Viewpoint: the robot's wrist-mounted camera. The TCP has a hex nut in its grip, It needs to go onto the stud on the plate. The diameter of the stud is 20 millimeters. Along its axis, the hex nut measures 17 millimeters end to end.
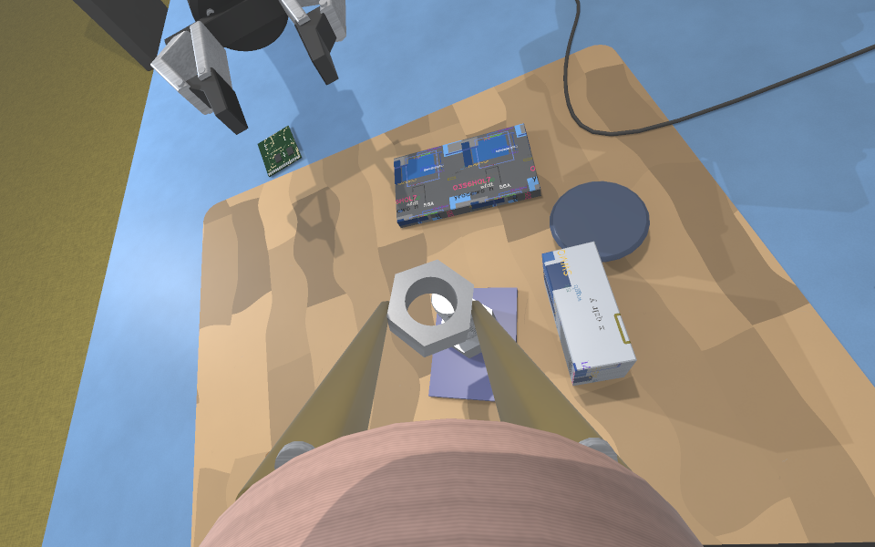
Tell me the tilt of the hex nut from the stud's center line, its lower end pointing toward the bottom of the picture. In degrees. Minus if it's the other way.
1
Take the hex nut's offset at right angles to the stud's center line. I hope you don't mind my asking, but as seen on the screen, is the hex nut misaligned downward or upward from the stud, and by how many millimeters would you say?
Downward, 21.8 mm
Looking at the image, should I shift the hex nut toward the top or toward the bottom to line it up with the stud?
Shift it toward the top of the image.
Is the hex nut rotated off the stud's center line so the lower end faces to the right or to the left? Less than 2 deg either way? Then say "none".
left
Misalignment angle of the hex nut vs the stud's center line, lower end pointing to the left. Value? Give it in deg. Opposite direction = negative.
17
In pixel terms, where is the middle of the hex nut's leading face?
(430, 315)
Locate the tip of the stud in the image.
(448, 297)
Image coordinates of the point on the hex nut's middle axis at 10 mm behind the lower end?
(430, 307)
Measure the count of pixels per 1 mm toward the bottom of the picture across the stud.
1.8
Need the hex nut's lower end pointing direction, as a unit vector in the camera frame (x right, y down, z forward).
[-0.01, 0.45, 0.89]
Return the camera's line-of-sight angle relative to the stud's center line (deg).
25
